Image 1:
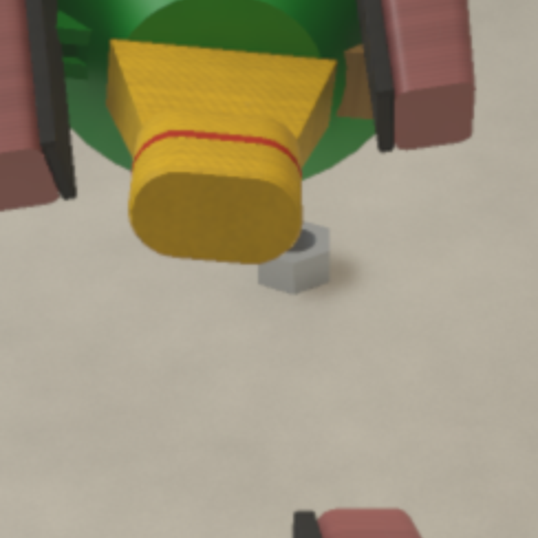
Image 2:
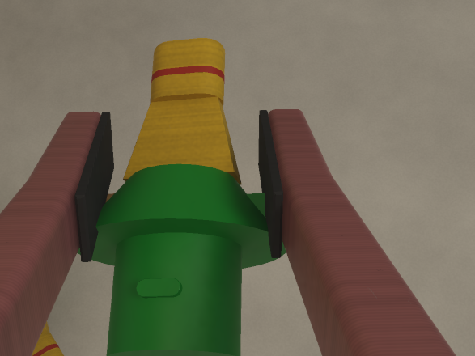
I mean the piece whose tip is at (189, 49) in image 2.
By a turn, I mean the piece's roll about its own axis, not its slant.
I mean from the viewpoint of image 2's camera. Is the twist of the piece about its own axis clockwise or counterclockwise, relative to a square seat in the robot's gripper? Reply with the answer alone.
counterclockwise
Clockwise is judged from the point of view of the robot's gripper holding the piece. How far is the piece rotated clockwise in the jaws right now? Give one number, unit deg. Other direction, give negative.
-13.7
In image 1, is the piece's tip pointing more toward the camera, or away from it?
toward
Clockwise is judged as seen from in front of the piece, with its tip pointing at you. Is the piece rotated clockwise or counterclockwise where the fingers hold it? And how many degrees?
13.7 degrees clockwise
